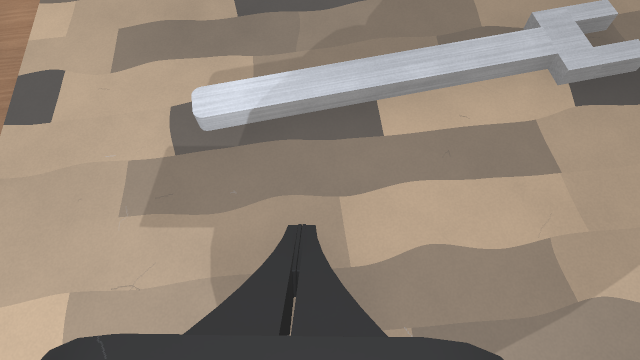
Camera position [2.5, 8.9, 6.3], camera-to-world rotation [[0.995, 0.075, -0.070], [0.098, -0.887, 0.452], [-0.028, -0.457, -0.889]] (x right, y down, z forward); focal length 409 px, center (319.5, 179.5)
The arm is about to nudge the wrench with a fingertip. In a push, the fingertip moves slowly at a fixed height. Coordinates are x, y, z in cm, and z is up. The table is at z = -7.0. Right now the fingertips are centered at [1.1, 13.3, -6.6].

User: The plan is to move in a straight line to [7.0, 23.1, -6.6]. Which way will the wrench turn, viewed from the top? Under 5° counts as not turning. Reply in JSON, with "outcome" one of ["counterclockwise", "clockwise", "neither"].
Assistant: {"outcome": "neither"}
